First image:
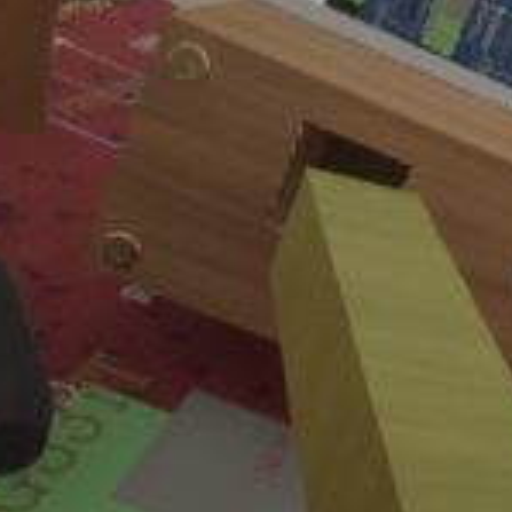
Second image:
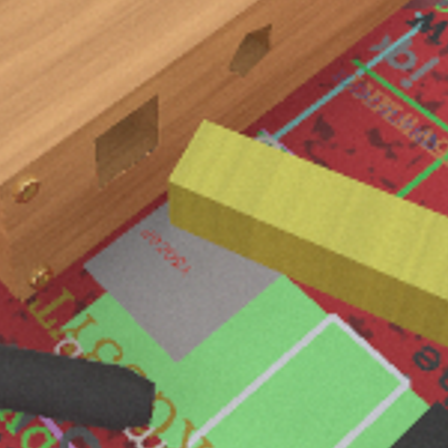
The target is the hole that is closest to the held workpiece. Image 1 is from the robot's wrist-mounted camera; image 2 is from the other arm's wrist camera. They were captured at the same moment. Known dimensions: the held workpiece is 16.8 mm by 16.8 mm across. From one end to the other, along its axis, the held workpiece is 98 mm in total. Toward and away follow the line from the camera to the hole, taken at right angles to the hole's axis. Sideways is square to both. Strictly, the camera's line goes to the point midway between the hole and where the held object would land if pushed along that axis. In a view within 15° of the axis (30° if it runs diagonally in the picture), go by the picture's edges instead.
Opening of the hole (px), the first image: (338, 193)
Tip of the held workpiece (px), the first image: (344, 233)
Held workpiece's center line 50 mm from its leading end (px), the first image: (416, 454)
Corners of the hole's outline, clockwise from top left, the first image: (305, 121), (411, 166), (370, 263), (266, 221)
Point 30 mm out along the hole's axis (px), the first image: (293, 256)
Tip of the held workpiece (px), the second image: (186, 171)
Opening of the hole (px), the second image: (128, 142)
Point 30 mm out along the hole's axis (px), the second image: (228, 229)
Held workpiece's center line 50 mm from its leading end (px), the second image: (418, 269)
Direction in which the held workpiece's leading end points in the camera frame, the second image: [-0.87, -0.31, 0.38]
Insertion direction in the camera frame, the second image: [-0.65, -0.49, 0.58]
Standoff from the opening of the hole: 14 mm
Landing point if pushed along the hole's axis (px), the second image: (142, 133)
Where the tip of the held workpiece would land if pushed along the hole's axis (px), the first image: (361, 206)
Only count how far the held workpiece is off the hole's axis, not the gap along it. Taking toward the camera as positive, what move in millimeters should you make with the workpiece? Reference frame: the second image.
2 mm
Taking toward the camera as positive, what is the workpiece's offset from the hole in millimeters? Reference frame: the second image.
-2 mm
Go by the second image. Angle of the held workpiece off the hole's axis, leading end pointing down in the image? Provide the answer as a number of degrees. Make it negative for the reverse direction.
17
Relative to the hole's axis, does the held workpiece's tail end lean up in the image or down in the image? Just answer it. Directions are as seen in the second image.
Up
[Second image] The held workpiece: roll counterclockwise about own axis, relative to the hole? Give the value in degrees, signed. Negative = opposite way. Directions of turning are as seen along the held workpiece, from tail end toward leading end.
3
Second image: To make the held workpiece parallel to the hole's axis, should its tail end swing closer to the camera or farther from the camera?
Closer
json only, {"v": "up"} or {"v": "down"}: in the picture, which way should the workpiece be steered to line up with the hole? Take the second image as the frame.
{"v": "down"}
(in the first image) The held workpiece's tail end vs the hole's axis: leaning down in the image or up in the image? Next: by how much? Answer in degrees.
Down, 9 degrees
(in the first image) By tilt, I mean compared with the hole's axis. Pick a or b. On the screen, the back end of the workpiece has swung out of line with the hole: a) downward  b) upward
a
